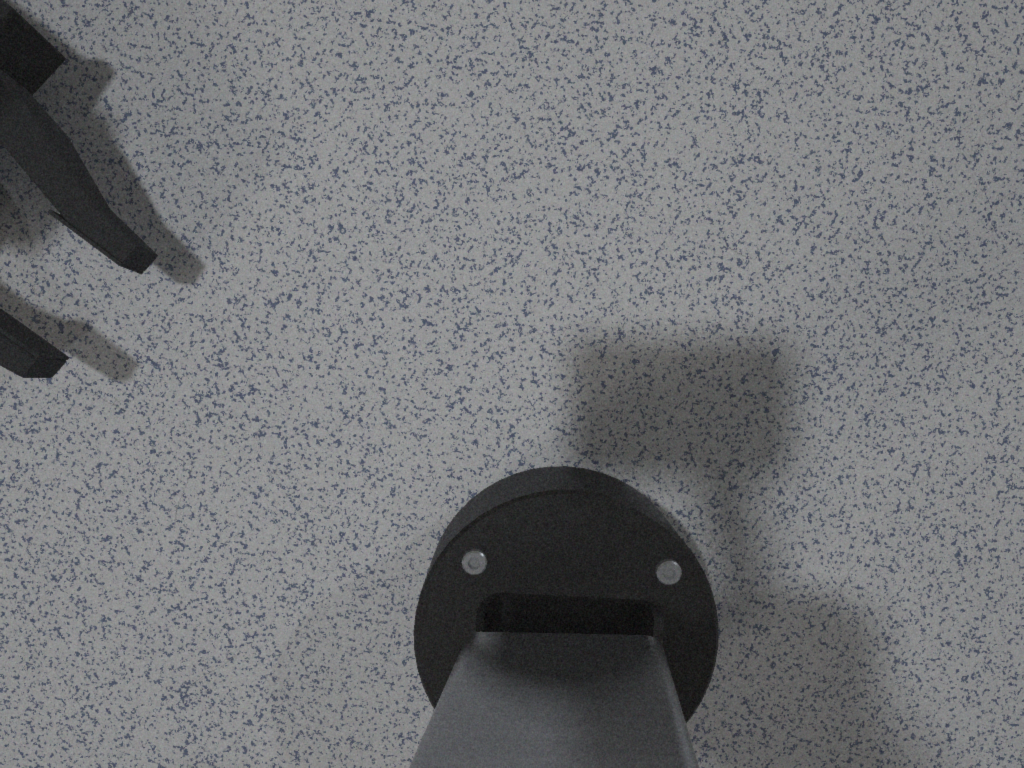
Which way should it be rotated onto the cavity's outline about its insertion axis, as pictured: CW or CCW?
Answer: CW
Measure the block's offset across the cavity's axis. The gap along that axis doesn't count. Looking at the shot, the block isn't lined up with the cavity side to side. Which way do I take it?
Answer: Right
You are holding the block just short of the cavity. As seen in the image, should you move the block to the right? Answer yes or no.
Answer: Yes
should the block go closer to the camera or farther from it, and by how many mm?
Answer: farther from the camera, 5 mm
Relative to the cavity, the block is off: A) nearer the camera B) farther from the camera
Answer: A
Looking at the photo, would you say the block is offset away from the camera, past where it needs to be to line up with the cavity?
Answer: No
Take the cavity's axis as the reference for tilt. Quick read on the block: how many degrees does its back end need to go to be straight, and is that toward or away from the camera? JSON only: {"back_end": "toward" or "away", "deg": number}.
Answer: {"back_end": "away", "deg": 5.7}
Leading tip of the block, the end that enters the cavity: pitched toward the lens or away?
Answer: Away
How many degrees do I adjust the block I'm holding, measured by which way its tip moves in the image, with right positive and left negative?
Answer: -5.3°
